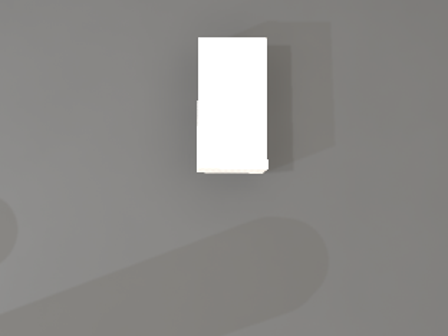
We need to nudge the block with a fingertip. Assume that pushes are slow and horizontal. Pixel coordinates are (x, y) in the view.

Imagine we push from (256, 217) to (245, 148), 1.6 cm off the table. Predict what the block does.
It slides along with almost no turn.
